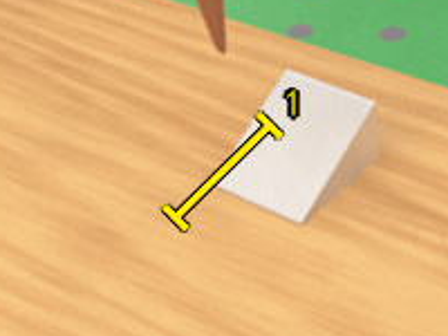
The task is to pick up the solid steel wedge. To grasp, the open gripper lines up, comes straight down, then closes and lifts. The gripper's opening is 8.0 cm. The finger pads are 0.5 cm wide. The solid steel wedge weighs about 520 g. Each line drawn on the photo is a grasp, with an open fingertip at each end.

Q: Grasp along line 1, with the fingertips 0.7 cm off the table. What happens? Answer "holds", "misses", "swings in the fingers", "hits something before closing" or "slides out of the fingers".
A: hits something before closing
